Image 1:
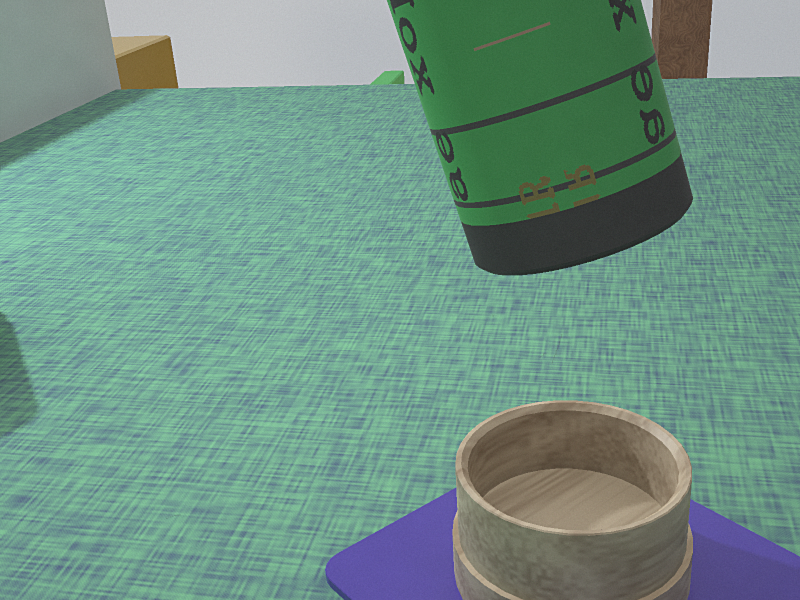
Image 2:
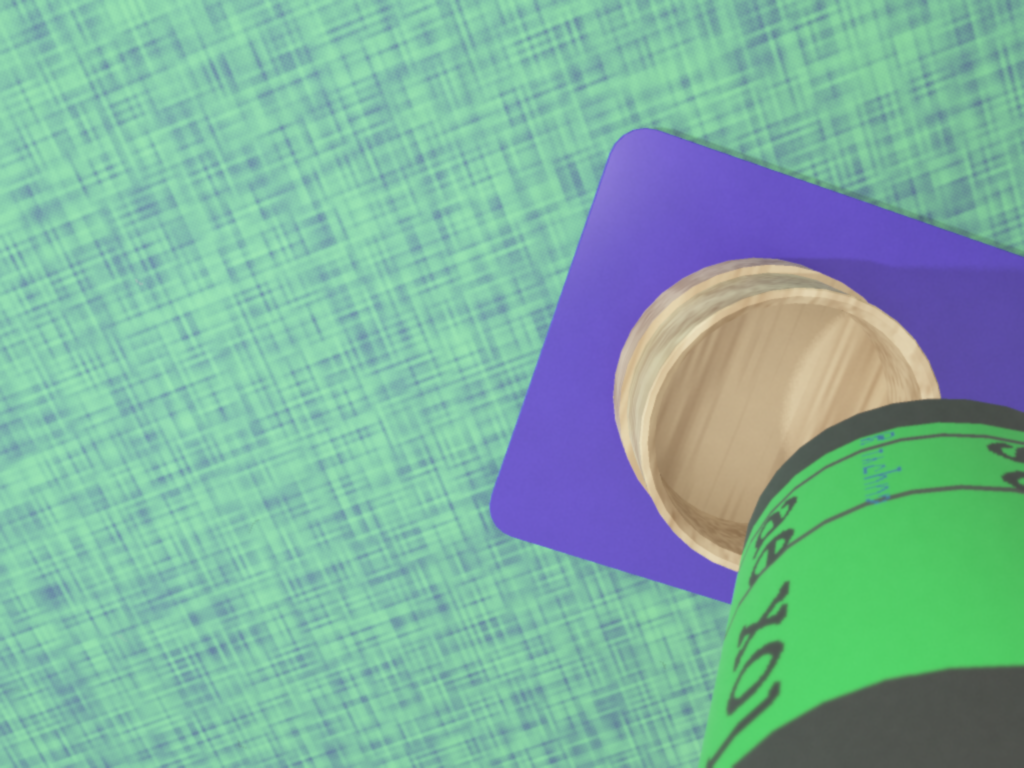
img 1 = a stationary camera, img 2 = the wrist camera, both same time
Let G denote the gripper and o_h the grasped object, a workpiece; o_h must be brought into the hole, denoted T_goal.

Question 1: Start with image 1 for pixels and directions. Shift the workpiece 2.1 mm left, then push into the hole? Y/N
No. Swing the workpiece's tail end 17° right and 6° towards the camera, pivoting on its leading end. Then make that move, and slide it straight in.
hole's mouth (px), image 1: [571, 459]
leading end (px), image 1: [582, 234]
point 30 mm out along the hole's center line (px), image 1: [572, 376]
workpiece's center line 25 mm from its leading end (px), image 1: [556, 149]
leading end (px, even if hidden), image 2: [937, 577]
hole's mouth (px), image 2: [791, 438]
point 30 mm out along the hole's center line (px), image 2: [832, 481]
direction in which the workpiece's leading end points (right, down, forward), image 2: [0.31, -0.25, 0.92]
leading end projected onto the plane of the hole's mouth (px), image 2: [800, 438]
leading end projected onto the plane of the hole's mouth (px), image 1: [577, 461]

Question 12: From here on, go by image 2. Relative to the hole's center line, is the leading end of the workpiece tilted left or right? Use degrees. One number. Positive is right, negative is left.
18

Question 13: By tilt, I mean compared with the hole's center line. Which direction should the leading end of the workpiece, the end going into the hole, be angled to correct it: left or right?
left
